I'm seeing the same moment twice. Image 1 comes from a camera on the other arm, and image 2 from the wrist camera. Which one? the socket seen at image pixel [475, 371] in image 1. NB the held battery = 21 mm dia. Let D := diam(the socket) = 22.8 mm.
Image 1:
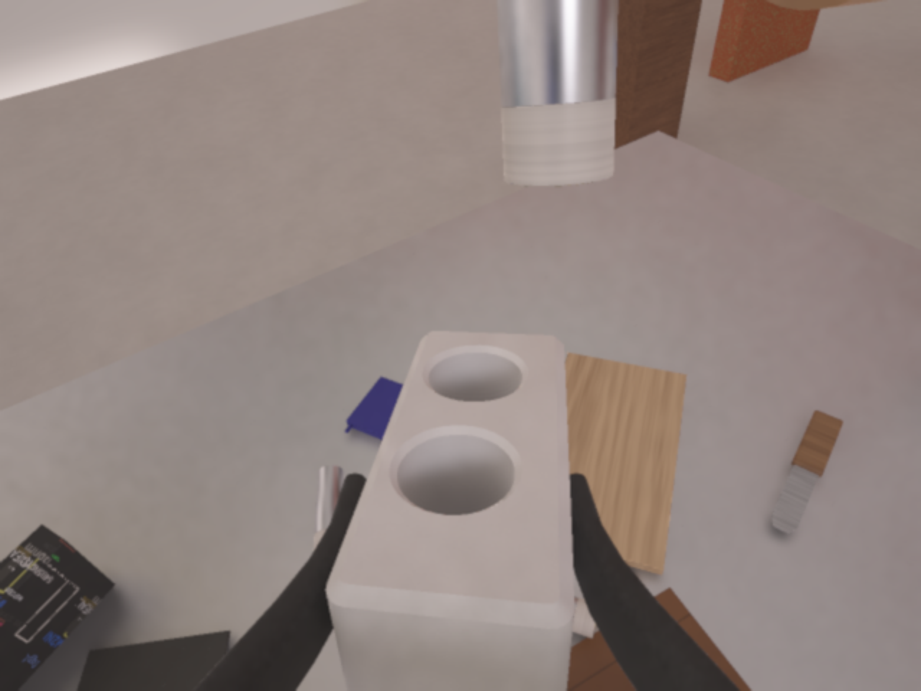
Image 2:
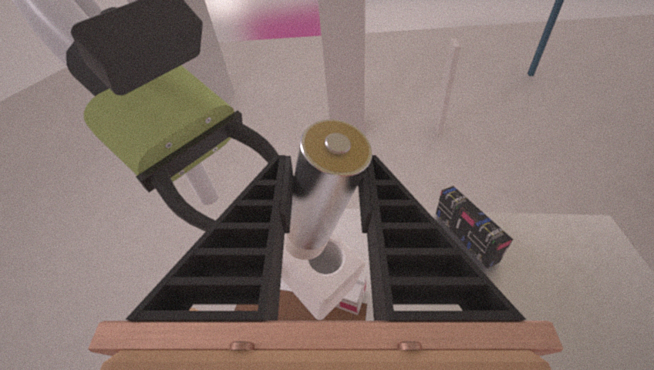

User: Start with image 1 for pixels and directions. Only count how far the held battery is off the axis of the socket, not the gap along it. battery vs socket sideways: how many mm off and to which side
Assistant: 17.2 mm, right
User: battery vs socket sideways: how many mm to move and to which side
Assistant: 17.2 mm, left
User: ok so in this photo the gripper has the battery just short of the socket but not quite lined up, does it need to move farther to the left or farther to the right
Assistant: farther to the left
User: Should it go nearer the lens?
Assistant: No
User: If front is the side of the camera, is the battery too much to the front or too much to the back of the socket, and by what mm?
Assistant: Too much to the front, 3.3 mm.
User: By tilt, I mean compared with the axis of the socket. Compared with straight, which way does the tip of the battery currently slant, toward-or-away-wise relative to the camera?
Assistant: Toward the camera
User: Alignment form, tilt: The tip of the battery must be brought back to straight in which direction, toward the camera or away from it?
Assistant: The tip must be brought back 6.1° away from the camera.
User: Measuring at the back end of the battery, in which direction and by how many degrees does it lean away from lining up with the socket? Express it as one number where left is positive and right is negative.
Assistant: +2.9°
